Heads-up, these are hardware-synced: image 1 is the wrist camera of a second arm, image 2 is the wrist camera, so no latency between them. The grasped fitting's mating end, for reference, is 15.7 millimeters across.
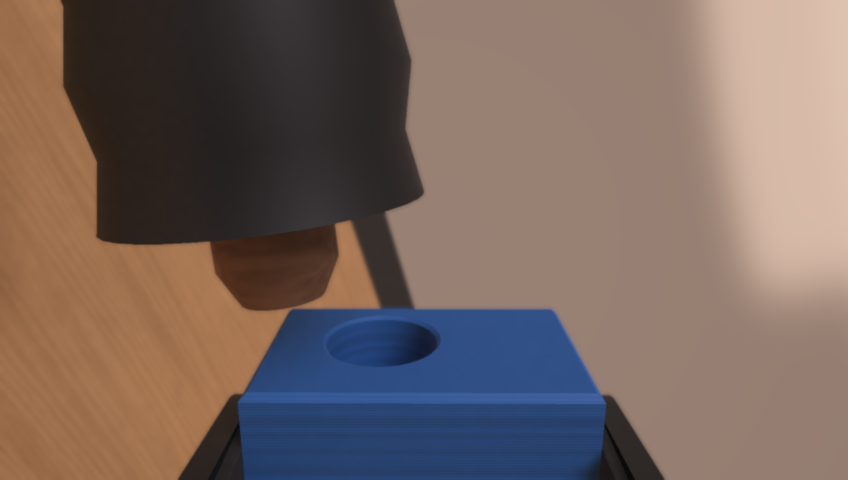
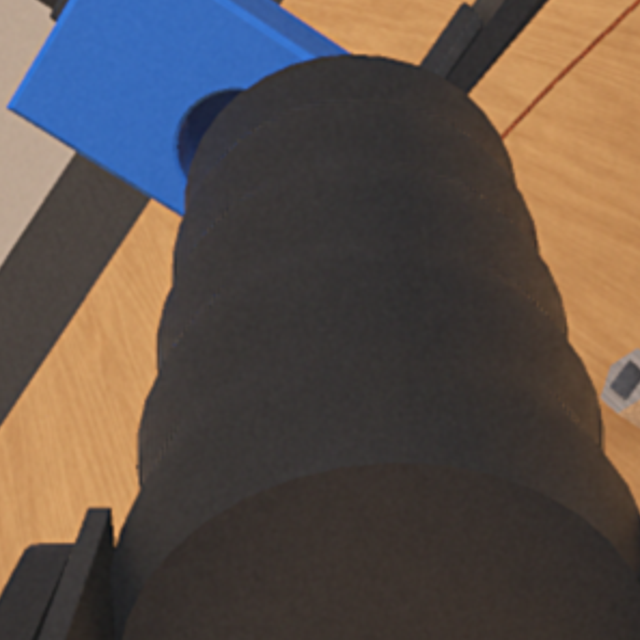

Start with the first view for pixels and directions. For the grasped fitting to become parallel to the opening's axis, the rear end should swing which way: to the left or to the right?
right
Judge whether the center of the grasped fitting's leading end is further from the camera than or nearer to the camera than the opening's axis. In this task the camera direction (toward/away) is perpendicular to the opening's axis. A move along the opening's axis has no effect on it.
nearer
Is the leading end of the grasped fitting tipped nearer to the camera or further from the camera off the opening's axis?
nearer
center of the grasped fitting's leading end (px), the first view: (283, 296)
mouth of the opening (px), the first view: (382, 338)
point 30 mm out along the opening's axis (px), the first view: (378, 136)
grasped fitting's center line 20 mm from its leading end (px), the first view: (260, 142)
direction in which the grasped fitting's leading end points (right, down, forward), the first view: [0.10, 0.97, 0.21]
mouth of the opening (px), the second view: (238, 152)
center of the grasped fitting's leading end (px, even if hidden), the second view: (348, 173)
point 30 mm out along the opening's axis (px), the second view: (211, 231)
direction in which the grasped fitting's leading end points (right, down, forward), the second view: [-0.04, -0.46, 0.89]
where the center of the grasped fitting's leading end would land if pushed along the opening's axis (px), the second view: (349, 149)
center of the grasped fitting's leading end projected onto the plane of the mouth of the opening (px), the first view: (288, 366)
